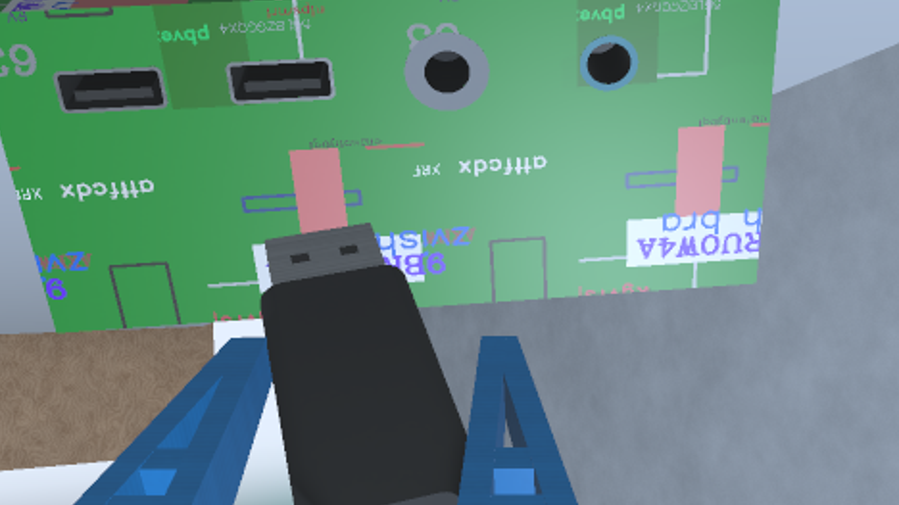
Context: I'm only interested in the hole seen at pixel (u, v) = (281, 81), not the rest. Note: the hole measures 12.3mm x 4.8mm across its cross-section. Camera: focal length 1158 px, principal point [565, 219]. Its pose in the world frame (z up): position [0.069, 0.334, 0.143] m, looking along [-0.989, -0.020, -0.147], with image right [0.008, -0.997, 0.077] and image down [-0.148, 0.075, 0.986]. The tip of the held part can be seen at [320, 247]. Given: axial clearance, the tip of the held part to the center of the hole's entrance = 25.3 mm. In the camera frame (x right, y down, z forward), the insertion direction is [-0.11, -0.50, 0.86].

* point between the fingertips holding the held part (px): [376, 356]
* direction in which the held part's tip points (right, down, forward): [-0.31, -0.46, 0.83]
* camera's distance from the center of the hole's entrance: 15.4 cm
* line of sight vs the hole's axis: 24°
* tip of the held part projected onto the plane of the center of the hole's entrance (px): [334, 148]

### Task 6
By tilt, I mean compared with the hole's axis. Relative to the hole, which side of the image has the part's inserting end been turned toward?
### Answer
Left

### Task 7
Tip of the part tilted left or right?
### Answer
Left

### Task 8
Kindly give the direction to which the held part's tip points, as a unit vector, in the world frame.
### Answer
[-0.76, 0.26, -0.60]

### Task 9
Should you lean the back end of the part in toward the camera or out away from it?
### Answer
away

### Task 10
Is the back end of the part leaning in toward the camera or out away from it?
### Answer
toward

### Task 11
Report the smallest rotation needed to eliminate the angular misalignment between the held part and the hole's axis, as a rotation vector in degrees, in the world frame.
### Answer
[-7, -1, 9]

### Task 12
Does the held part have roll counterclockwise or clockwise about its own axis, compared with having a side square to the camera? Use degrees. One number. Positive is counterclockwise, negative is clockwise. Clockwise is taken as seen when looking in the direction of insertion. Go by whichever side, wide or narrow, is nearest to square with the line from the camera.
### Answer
-6

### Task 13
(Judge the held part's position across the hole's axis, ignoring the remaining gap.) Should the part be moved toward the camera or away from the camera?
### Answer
toward the camera

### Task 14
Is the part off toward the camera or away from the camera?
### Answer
away from the camera

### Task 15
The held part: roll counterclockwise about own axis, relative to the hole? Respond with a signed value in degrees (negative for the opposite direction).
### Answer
0
